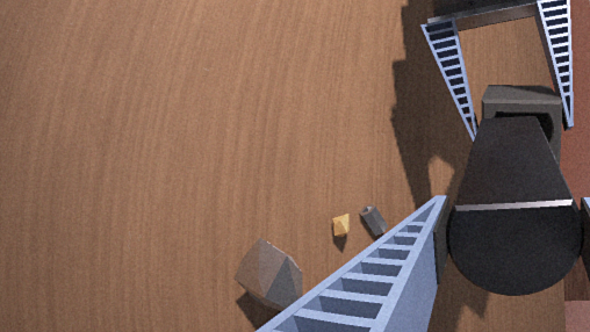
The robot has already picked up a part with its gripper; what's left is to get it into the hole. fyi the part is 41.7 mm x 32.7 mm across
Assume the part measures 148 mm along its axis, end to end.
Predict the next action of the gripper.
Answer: Roll the part 4° clockwise, as seen from its back end. Move the part 8 mm to the right. Then slide it straight in.
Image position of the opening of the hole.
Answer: (521, 130)
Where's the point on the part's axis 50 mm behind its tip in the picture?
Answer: (510, 155)
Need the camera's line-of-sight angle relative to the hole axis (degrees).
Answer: 13°
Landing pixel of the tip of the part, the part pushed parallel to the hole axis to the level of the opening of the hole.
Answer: (509, 130)
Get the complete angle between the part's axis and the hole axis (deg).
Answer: 1°
